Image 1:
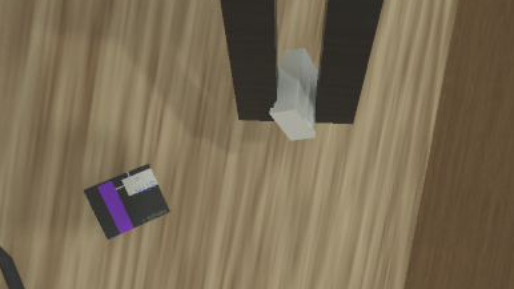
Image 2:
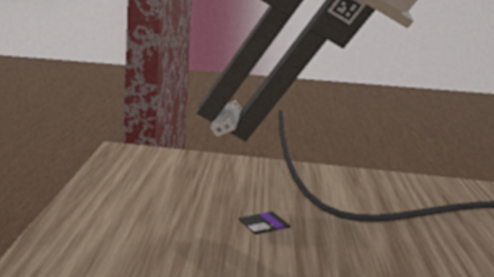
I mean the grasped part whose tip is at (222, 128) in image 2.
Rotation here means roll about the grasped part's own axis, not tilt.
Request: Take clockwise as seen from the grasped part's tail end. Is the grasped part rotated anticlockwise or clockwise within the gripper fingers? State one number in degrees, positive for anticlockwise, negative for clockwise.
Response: +25.3
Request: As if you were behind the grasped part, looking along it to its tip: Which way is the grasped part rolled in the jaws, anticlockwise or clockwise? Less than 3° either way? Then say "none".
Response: Anticlockwise
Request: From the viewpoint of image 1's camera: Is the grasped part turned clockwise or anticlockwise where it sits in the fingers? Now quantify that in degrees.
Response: Anticlockwise, 25.3°
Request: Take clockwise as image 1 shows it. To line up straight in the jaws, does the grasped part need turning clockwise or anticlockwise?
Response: Clockwise
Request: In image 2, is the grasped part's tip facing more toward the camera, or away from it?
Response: Toward
